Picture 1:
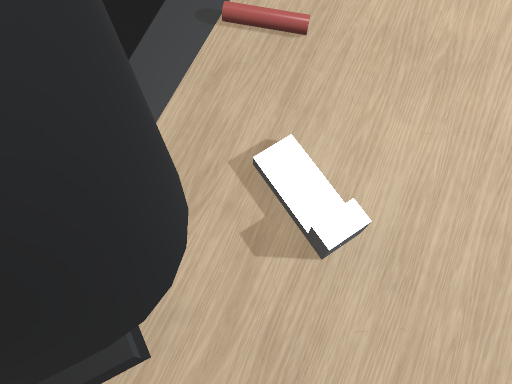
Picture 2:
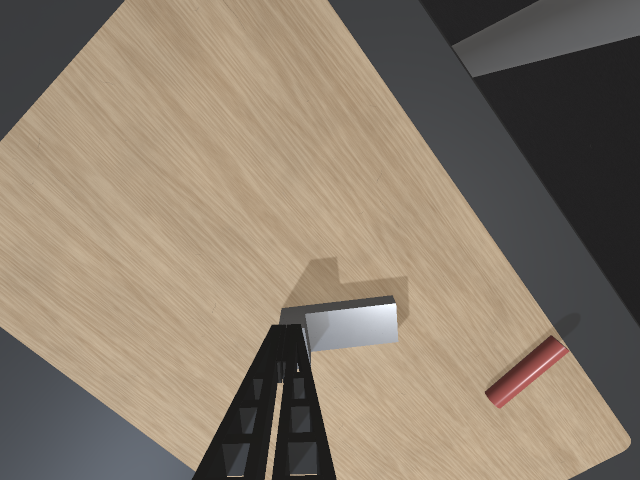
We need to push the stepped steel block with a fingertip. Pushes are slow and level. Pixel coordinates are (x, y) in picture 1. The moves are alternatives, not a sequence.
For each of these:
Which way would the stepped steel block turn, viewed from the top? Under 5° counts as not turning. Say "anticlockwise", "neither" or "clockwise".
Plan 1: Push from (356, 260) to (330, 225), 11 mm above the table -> neither
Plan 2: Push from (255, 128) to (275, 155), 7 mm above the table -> neither
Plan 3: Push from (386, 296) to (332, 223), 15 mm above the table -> neither
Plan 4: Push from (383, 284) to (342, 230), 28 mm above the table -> neither
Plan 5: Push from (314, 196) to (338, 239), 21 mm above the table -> neither
